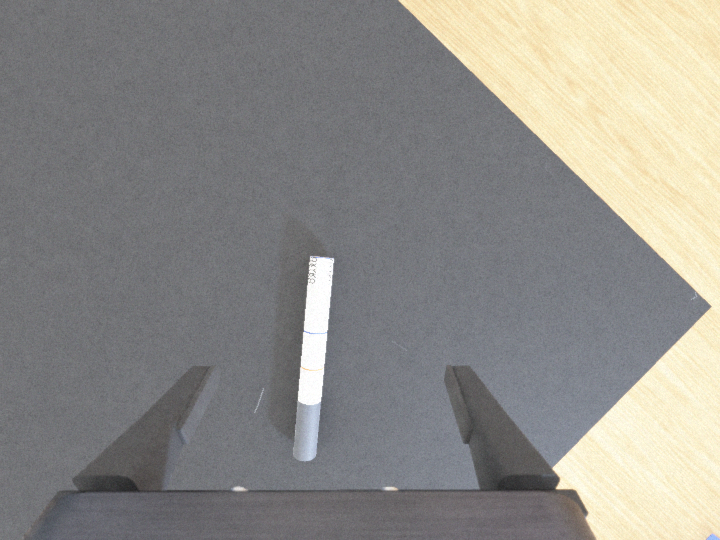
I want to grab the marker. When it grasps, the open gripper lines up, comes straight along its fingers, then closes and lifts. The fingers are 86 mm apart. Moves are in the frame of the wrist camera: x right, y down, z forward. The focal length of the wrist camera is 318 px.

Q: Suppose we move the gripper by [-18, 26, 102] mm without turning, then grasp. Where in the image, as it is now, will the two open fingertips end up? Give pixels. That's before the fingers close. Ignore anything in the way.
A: [258, 361] and [380, 361]

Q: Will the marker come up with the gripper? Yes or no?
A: Yes
